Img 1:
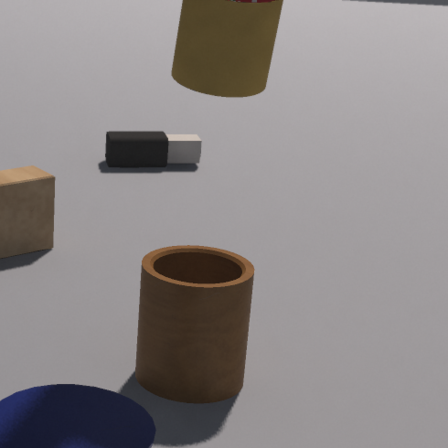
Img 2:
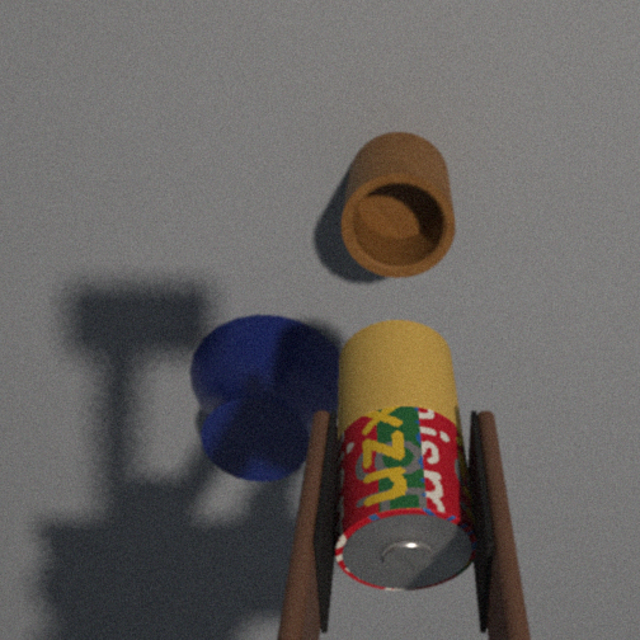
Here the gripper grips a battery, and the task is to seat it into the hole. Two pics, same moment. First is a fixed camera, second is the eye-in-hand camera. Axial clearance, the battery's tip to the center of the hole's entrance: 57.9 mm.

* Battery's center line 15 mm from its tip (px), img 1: x=227, y=27
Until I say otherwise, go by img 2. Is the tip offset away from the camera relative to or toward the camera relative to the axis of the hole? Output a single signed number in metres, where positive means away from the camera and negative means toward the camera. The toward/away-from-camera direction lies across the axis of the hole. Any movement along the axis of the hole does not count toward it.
0.0071
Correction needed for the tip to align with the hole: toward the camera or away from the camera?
Toward
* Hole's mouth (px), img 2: x=398, y=227
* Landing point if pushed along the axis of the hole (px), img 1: x=202, y=274
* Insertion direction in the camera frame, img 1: [-0.01, 0.93, 0.36]
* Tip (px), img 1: x=218, y=80
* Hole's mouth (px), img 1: x=197, y=265
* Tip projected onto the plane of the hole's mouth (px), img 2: x=397, y=249
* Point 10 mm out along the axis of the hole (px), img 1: x=200, y=234
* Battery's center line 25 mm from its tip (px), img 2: x=400, y=445
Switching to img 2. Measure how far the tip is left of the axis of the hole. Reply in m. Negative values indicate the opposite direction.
0.0002
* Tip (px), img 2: x=395, y=361
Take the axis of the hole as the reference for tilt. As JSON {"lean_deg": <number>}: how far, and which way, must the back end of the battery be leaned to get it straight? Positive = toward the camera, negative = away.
{"lean_deg": 9}
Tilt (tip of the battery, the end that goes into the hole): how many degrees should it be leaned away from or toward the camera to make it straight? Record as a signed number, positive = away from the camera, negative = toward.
9°
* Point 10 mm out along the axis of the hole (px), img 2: x=398, y=242
